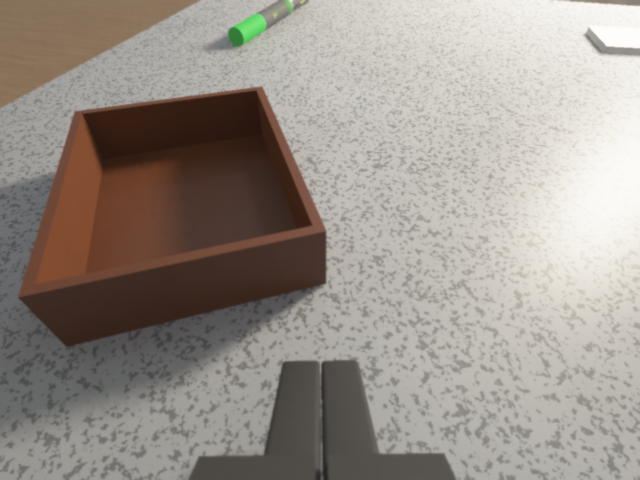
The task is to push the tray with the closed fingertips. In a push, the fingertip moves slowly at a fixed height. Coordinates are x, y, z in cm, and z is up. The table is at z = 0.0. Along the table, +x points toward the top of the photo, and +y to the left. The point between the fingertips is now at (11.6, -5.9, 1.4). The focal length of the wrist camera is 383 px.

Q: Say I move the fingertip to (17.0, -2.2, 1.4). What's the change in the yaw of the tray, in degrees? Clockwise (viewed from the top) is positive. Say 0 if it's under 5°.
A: 0
